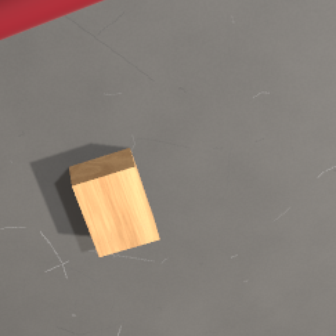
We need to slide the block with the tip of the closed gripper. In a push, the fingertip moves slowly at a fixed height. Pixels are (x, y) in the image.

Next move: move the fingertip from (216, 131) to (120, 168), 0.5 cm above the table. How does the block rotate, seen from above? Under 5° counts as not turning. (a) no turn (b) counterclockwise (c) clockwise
b
